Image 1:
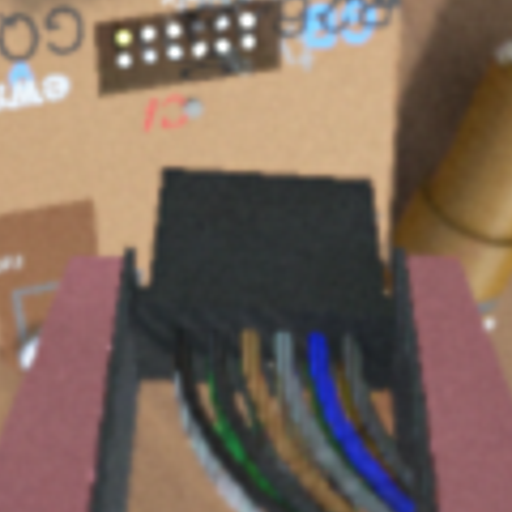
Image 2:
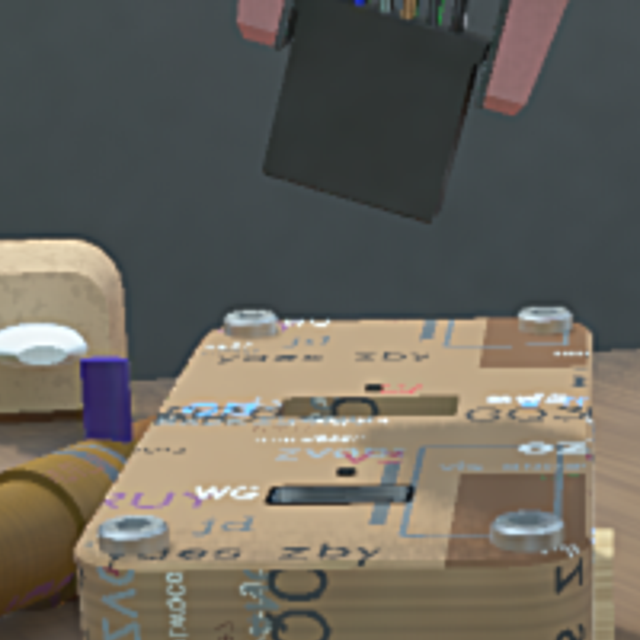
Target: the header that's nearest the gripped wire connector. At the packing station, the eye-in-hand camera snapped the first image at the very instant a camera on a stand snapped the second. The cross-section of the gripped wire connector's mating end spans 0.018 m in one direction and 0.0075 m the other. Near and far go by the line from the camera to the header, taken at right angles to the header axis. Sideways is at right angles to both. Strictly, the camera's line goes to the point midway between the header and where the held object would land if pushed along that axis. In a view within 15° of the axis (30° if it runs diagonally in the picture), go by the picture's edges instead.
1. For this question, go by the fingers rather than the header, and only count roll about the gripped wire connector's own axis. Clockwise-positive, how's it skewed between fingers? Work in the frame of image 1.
+3.9°
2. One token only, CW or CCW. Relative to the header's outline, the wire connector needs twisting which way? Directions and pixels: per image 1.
CCW
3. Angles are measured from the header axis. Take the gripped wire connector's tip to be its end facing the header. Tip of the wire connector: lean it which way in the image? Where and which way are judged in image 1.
Left
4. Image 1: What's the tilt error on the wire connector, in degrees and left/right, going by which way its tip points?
15.7° right
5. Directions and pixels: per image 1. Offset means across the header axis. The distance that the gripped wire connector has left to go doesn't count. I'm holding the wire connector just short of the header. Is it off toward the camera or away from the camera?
It's off away from the camera.
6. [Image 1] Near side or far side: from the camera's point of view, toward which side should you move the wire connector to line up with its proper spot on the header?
Near side
